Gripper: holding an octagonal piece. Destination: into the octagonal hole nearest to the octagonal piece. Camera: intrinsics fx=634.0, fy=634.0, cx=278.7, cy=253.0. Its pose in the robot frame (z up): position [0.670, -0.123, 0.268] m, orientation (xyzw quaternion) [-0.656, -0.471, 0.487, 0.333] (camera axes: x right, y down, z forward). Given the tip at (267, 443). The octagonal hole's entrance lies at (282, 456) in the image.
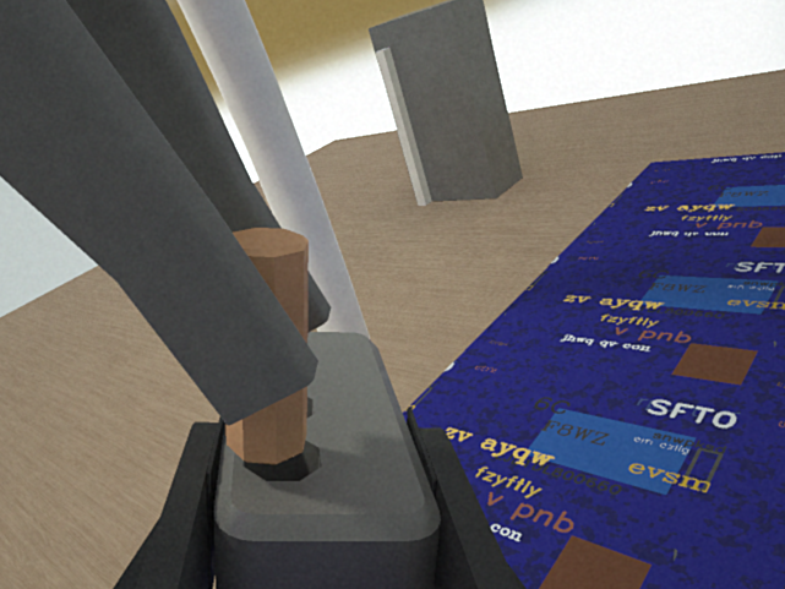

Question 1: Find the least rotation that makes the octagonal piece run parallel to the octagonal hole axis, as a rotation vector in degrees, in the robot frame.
[-1, -1, 0]
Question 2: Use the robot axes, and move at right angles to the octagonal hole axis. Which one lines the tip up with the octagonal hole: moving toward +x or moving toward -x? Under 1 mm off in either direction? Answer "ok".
ok
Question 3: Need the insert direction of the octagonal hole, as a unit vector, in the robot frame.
[0.00, -0.34, -0.94]
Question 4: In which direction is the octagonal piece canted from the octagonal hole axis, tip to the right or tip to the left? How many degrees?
Right, 1°
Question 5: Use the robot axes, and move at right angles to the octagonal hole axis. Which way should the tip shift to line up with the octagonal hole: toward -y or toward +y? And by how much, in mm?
+y, 2 mm
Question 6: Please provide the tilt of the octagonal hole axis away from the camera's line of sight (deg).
55°
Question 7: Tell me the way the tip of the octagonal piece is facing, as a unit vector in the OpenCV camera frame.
[0.01, 0.95, 0.31]
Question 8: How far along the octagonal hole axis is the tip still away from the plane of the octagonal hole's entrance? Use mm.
3 mm
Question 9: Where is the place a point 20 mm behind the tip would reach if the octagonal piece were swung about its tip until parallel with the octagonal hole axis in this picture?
(268, 325)
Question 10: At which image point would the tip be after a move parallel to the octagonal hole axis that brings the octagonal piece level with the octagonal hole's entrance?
(267, 460)
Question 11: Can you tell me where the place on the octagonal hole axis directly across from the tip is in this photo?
(282, 439)
